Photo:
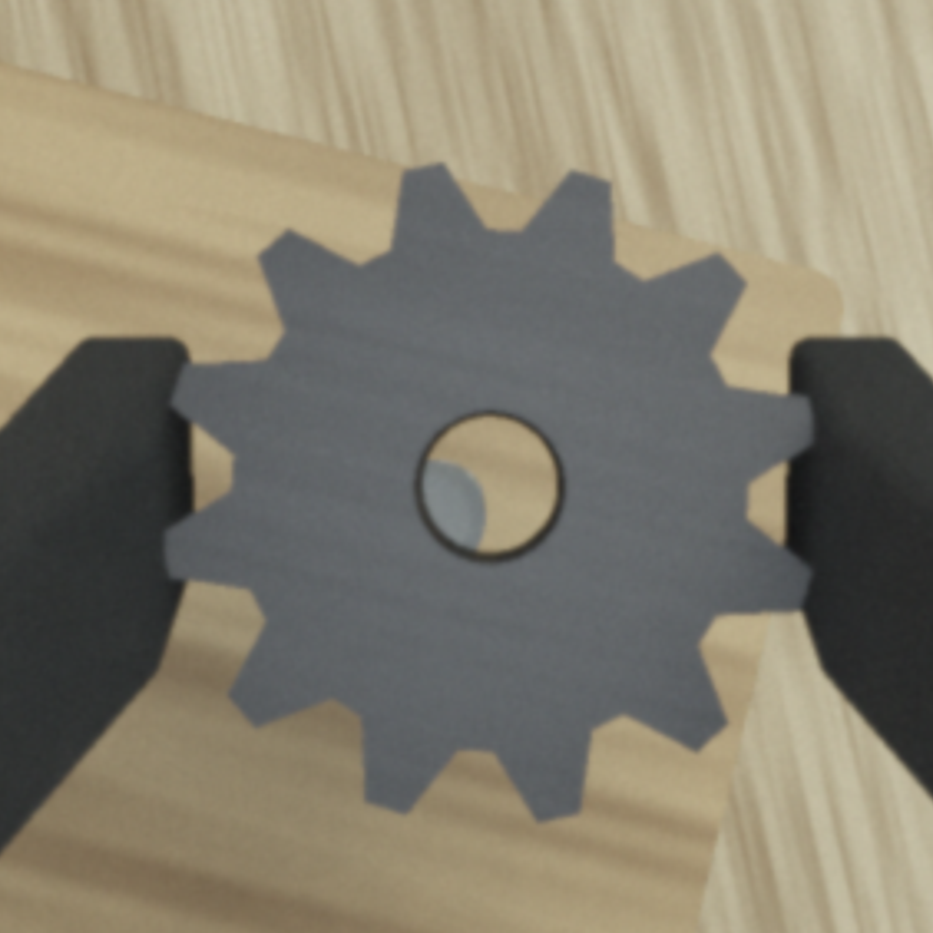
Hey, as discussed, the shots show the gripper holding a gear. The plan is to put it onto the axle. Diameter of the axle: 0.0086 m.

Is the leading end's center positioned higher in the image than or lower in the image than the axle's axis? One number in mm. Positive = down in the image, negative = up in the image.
-2.5
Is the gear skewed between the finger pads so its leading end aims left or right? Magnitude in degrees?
0°
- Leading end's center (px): [489, 484]
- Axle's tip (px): [427, 518]
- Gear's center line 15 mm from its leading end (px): [490, 486]
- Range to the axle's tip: 18.4 cm
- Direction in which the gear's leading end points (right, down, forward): [0.00, 0.12, 0.99]
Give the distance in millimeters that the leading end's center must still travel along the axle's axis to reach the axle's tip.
Hard to tell when looking along the axis: probably 0 to 10 mm. A side view would help.
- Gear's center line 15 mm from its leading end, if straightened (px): [490, 486]
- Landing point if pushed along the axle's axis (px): [489, 483]
